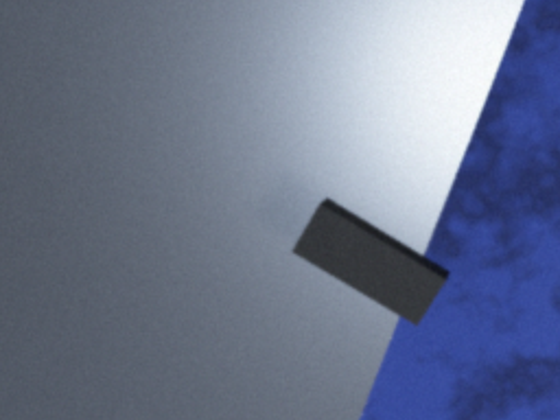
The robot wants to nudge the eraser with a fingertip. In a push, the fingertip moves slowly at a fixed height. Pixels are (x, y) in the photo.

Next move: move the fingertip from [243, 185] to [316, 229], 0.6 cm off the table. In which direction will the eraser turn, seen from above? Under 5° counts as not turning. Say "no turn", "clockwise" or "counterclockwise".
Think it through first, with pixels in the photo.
In the photo, it goes mostly right.
The center of mass is at [372, 261].
The push's line passes through the center of mass.
Pushing right, through the center of mass, slides it with almost no turn.
Answer: no turn
